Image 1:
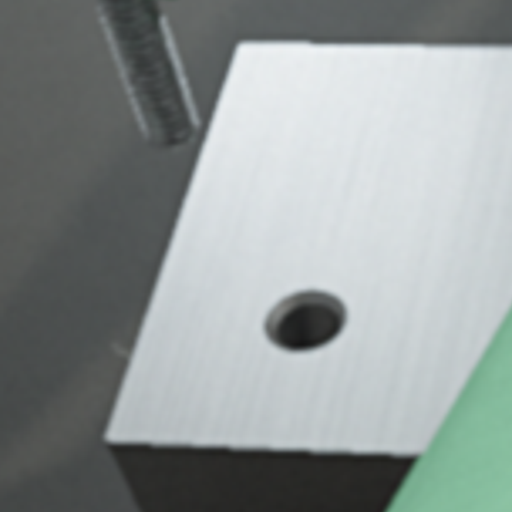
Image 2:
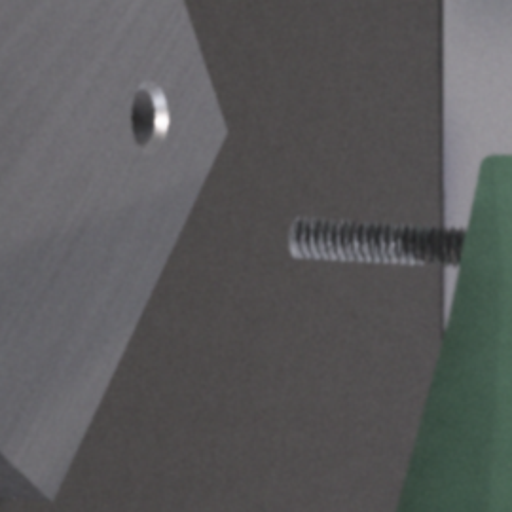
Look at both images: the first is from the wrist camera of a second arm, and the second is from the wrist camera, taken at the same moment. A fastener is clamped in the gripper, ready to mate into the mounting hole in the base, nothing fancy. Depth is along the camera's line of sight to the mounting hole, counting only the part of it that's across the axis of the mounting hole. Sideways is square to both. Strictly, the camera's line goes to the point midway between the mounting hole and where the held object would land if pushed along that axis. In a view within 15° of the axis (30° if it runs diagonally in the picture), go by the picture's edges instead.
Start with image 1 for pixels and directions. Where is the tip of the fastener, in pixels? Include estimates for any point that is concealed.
(173, 133)
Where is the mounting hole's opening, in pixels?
(305, 320)
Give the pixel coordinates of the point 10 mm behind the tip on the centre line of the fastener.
(144, 50)
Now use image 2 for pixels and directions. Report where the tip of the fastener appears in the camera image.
(295, 237)
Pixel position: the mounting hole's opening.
(150, 117)
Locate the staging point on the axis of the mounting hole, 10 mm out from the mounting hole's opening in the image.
(234, 124)
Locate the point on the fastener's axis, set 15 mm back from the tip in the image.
(421, 245)
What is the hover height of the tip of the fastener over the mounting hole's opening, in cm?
1.7 cm
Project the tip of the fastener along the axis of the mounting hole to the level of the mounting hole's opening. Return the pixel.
(155, 226)
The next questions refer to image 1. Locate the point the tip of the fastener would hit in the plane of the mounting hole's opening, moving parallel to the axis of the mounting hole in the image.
(219, 261)
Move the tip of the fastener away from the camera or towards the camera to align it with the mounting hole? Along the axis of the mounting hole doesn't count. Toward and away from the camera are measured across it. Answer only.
towards
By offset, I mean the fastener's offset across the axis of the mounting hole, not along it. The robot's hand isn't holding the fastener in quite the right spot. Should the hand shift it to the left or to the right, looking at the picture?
It should shift it to the right.
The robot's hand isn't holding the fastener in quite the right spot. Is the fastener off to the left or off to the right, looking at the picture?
It's off to the left.
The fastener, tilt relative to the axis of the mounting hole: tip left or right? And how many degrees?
left, 1 degree
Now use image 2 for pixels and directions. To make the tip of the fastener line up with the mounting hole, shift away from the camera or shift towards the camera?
towards
